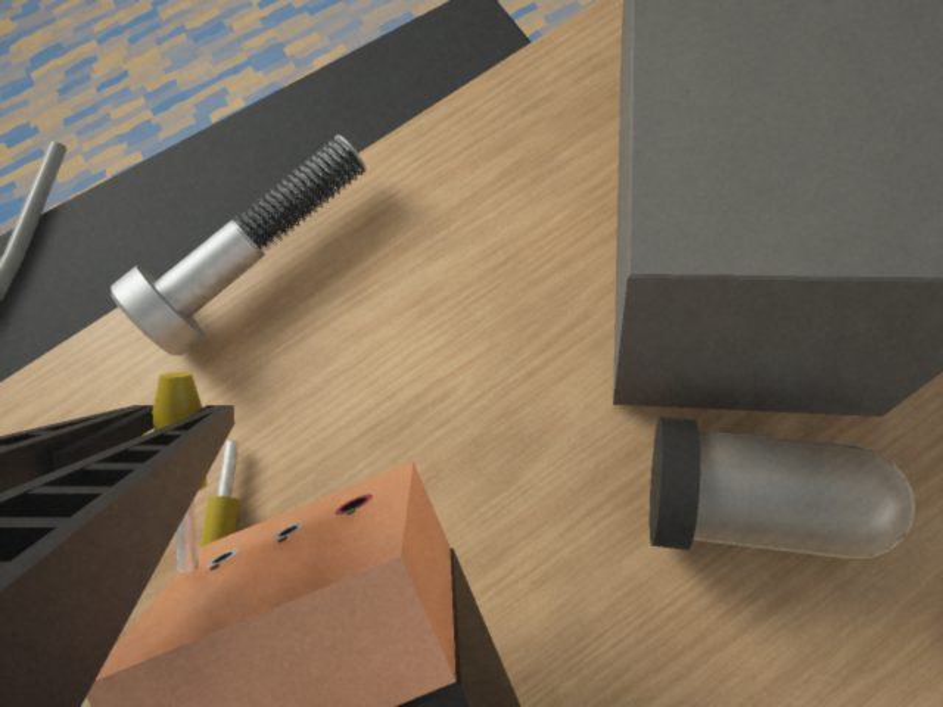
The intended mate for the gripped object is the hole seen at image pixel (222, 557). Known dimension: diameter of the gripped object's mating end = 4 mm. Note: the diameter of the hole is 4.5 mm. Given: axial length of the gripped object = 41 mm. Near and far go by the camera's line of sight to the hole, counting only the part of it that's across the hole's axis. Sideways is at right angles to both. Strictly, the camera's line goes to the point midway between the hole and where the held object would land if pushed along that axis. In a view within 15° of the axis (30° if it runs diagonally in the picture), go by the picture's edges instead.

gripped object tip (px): [188, 570]
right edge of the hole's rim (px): [232, 552]
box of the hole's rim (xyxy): [212, 552, 232, 563]
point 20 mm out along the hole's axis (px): [182, 473]
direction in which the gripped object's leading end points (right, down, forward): [0.00, 0.99, 0.15]
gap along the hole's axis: 1.6 mm
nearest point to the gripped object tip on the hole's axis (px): [219, 551]
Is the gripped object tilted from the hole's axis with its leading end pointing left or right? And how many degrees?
left, 18.7 degrees
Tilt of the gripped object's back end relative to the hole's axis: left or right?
right
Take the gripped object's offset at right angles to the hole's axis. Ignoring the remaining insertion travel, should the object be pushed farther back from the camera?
Yes.
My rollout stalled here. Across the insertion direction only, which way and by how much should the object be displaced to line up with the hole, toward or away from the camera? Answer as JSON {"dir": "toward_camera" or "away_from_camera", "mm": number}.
{"dir": "away_from_camera", "mm": 2.8}
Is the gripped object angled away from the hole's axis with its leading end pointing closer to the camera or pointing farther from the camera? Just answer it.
farther
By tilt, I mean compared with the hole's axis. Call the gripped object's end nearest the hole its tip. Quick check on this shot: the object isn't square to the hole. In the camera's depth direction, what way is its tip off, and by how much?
Away from the camera, 11.7°
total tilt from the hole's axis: 22.0 degrees
